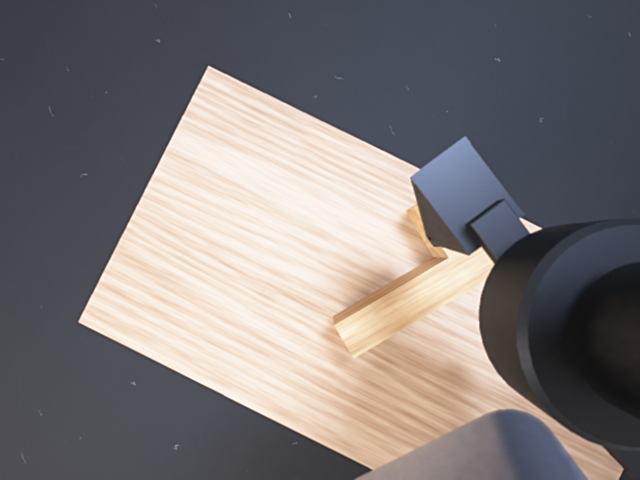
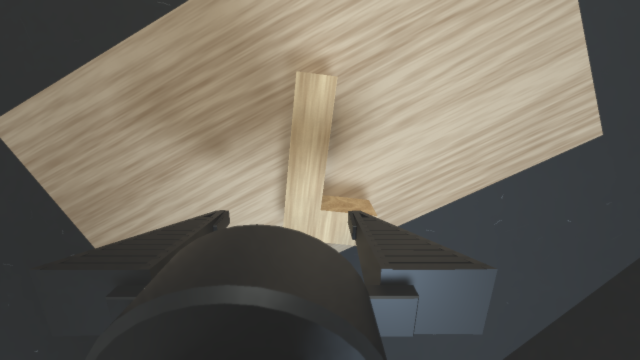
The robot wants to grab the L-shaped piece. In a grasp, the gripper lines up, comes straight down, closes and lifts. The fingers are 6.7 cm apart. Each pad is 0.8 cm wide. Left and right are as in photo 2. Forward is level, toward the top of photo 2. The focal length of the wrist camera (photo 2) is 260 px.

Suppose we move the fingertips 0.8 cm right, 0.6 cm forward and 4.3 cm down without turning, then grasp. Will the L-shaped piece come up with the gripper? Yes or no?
Yes

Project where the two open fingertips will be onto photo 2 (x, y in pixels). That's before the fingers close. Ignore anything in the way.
[259, 183] and [351, 184]

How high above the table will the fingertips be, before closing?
1.0 cm

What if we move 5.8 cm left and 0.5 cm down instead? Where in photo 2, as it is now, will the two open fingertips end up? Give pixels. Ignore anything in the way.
[131, 213] and [247, 213]

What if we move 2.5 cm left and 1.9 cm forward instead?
[179, 184] and [302, 184]

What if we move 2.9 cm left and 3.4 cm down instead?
[203, 196] and [300, 196]

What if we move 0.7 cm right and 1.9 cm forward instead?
[240, 185] and [362, 185]

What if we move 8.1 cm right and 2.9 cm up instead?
[385, 241] and [527, 241]

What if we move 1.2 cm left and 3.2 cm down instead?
[227, 196] and [325, 197]
